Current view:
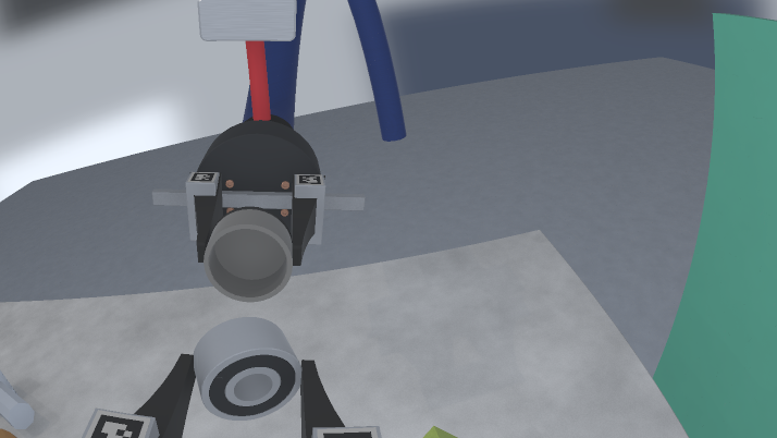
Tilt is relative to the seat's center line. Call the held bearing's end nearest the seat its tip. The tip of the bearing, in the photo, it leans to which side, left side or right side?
left

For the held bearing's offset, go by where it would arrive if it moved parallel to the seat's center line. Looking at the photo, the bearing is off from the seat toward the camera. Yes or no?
No

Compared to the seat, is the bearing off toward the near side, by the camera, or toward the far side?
Toward the far side, 8.4 mm.

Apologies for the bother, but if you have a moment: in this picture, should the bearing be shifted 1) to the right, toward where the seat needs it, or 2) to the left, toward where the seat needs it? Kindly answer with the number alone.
2

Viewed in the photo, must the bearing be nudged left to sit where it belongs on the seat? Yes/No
Yes
